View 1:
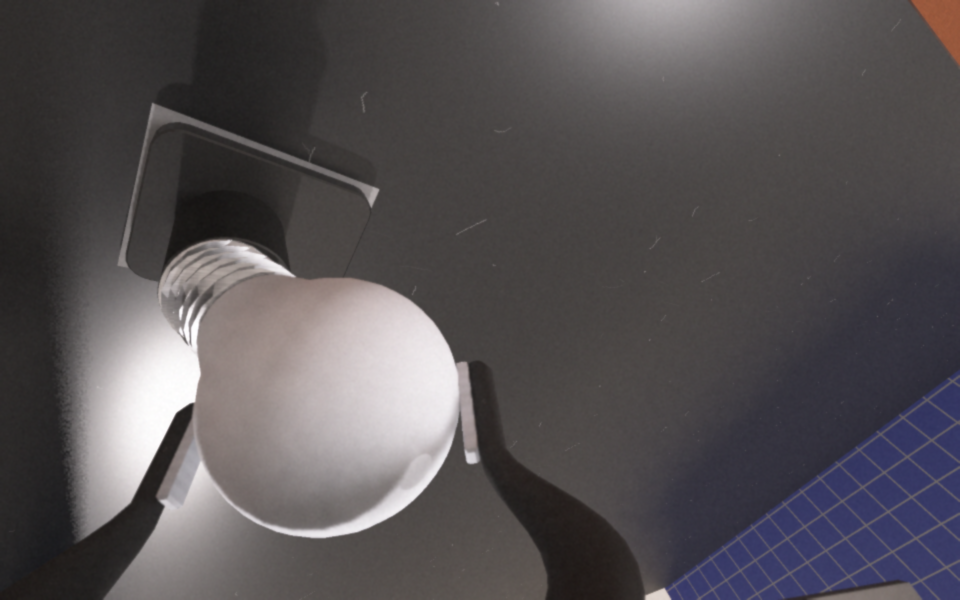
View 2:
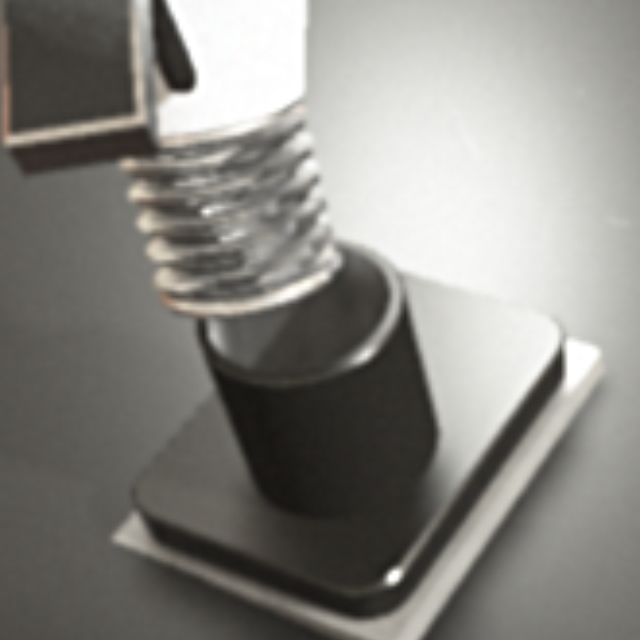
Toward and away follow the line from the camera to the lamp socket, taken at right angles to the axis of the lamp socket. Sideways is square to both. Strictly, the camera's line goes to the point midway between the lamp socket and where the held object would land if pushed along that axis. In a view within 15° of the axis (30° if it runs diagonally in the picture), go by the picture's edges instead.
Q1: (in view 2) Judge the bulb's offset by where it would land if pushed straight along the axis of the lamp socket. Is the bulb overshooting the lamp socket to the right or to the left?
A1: left

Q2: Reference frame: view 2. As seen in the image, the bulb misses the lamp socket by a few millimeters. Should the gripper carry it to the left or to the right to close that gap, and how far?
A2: To the right, 5.3 mm

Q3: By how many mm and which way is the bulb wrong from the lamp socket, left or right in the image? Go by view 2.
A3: 5.3 mm left

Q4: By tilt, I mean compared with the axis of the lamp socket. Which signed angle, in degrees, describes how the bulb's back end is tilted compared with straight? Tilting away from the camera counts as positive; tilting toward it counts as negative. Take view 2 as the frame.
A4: +23°
